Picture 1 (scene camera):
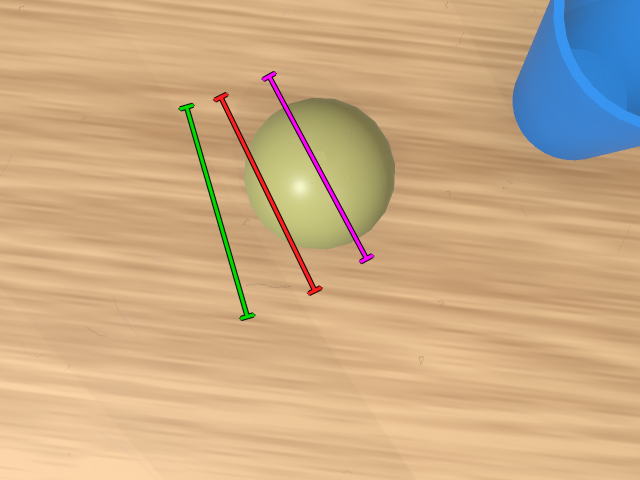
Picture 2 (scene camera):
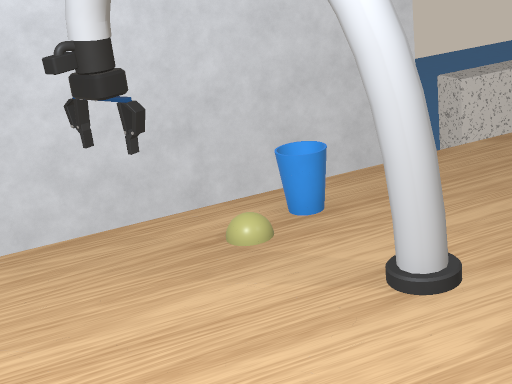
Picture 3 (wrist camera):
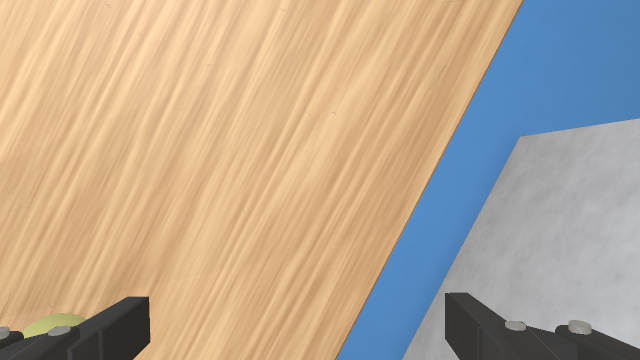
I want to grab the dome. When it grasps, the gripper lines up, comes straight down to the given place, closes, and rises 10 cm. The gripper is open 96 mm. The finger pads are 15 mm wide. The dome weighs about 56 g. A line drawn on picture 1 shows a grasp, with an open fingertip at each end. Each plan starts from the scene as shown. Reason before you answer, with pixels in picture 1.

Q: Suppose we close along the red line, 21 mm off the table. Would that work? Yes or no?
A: Open fingertips: [220, 97] and [314, 290]
Way in: clear.
The fingers overlap it by 9 mm from their tips.
They meet a corner or a slope.
That's too steep for friction to hold.
Answer: No

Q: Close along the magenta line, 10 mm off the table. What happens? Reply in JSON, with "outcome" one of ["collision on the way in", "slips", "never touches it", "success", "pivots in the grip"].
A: Open fingertips: [269, 76] and [366, 258]
Way in: clear.
The fingers overlap it by 26 mm from their tips.
Width at the pads: 68 mm
Once gripped, the pads press on it about 15° from head-on.
Weight: about 56 g
Center of mass: [319, 168], 0 mm horizontally from the middle of where it's gripped
The pads can hold that.
Answer: {"outcome": "success"}
